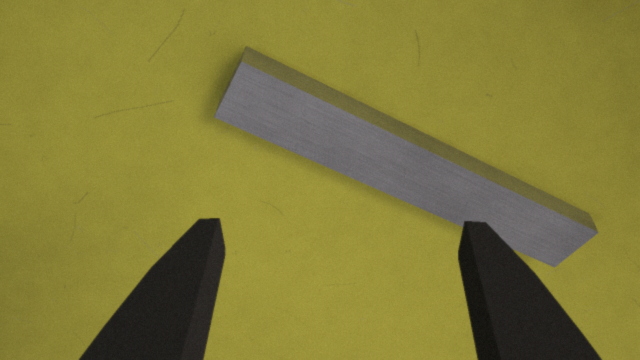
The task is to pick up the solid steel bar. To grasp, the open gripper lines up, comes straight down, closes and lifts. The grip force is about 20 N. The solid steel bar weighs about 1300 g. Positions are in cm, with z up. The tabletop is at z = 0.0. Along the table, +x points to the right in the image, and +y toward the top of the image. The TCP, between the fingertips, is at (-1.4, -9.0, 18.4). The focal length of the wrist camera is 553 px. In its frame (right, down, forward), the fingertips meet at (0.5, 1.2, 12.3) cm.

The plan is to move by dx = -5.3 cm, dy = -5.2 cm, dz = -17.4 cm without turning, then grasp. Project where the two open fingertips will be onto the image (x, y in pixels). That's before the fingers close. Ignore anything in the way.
(190, 63) and (290, 63)

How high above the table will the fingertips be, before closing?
1.1 cm

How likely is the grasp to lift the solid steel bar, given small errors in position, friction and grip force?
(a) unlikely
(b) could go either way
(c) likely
a

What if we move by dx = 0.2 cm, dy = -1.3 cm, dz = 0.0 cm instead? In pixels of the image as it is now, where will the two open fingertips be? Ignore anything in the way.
(235, 272) and (458, 275)

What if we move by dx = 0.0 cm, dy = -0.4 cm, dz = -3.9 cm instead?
(247, 144) and (436, 145)

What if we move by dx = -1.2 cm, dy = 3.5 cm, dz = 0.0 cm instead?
(134, 100) and (423, 101)

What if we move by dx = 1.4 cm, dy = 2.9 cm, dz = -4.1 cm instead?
(293, 31) and (511, 31)

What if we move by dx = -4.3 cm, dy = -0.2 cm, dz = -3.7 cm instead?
(92, 140) and (280, 141)

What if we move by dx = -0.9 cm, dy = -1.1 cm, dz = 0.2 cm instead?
(188, 272) and (414, 275)

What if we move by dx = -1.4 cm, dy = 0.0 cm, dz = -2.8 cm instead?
(188, 155) and (390, 156)
